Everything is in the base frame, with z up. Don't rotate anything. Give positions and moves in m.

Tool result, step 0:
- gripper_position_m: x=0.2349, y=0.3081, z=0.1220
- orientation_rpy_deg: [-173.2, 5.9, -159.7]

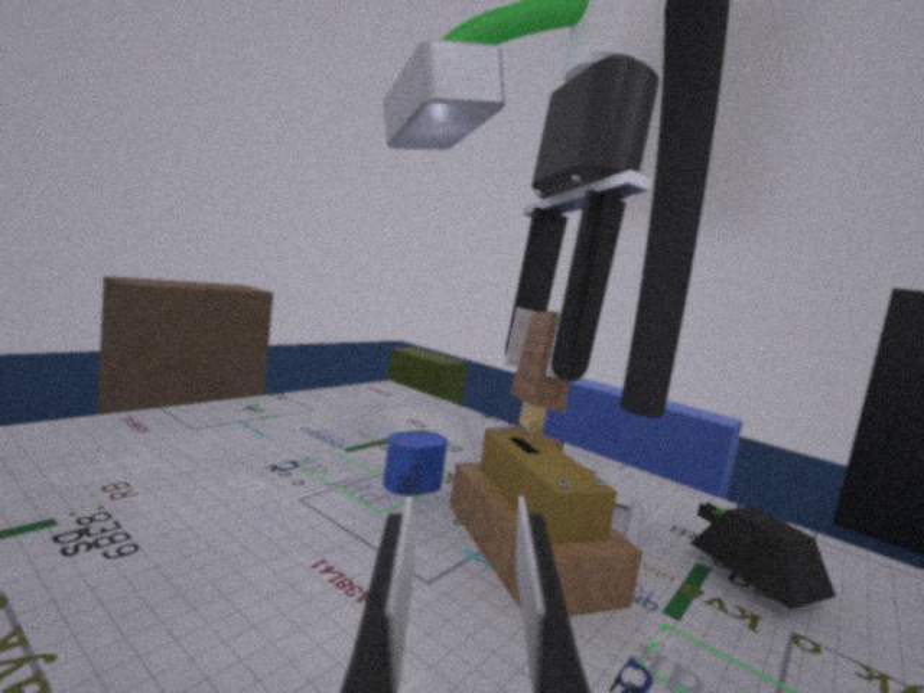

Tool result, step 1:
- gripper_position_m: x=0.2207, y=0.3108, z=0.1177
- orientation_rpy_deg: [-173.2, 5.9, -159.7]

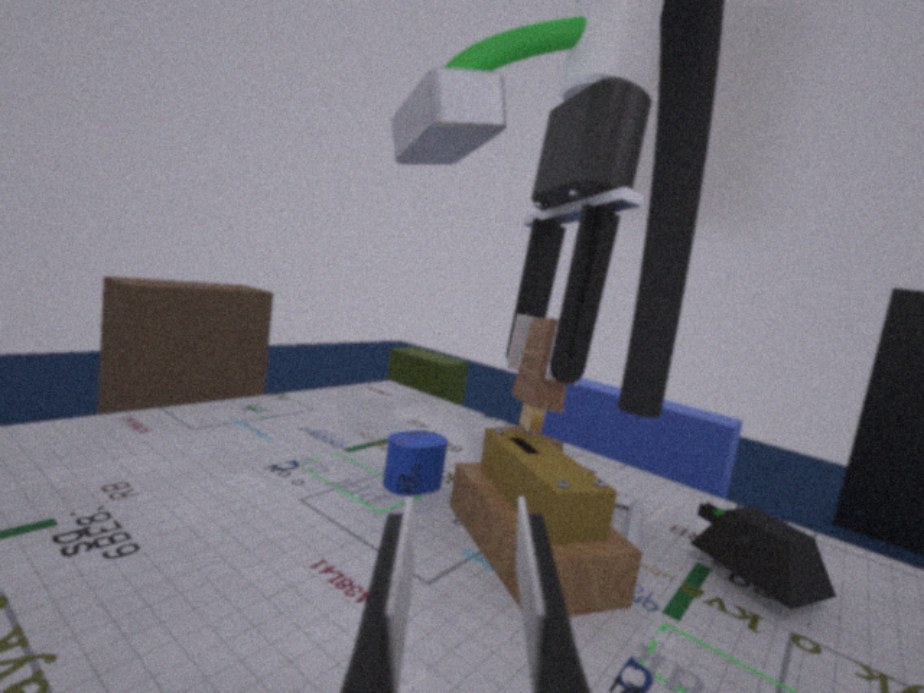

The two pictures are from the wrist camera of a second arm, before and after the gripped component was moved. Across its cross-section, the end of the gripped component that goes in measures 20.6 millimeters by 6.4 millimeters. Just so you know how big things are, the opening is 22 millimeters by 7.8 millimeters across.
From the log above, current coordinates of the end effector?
x=0.2207, y=0.3108, z=0.1177
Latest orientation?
[-173.2, 5.9, -159.7]
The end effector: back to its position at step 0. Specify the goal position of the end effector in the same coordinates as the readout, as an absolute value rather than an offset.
x=0.2349, y=0.3081, z=0.1220
